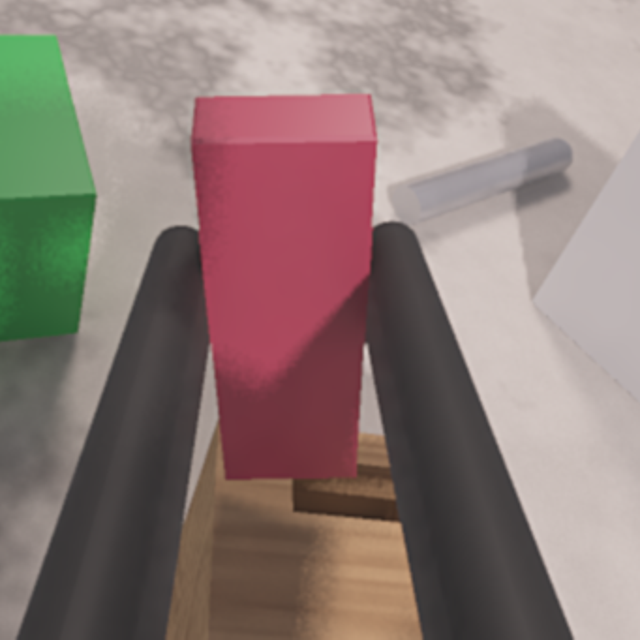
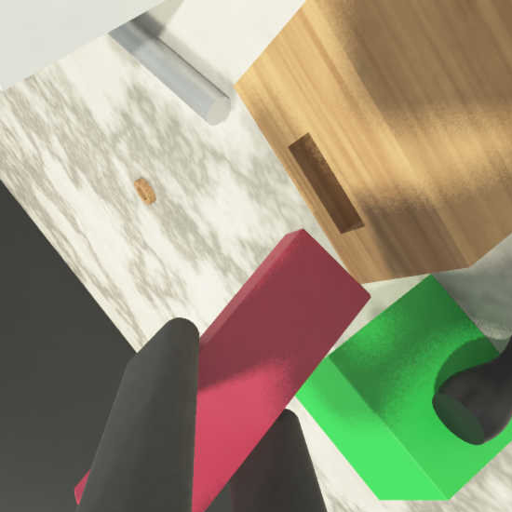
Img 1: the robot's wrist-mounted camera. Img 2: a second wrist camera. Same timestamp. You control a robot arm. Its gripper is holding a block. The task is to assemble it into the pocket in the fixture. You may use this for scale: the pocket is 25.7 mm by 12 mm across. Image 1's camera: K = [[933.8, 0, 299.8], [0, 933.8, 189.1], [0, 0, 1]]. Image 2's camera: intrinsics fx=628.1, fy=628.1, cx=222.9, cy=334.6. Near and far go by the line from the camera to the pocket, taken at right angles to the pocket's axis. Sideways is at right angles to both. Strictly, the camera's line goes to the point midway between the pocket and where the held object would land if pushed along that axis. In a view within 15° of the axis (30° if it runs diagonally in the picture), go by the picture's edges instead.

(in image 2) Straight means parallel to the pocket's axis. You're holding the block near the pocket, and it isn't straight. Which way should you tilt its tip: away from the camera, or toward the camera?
away
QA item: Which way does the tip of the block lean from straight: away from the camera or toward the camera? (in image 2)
The tip leans 4° toward the camera.
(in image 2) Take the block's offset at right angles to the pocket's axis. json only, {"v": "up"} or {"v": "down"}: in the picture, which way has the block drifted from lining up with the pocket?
{"v": "down"}
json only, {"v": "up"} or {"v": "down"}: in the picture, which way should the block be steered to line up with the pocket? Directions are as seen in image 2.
{"v": "up"}
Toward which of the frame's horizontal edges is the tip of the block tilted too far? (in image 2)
Toward the top edge
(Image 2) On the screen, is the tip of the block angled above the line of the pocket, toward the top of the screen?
Yes
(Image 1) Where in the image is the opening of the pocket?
(355,490)
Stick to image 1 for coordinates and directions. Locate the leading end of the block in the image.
(290,456)
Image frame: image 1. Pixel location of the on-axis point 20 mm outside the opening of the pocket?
(385,434)
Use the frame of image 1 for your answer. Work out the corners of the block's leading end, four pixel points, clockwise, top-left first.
(229,437), (349,434), (352,476), (228,479)
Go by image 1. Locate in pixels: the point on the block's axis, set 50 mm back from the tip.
(286,268)
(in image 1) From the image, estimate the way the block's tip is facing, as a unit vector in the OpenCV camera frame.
[0.00, 0.75, 0.66]
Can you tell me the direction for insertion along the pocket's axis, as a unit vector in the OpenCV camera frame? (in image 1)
[-0.24, 0.72, 0.65]
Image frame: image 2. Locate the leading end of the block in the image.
(329,263)
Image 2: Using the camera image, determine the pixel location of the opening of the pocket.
(325,185)
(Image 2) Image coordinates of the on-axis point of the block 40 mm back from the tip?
(225,392)
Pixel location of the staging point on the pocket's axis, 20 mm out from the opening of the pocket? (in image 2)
(263,230)
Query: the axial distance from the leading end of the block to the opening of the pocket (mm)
11 mm
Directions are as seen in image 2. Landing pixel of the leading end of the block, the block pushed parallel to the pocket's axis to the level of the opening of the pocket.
(360,239)
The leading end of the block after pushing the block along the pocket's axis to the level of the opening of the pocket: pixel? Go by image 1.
(277,485)
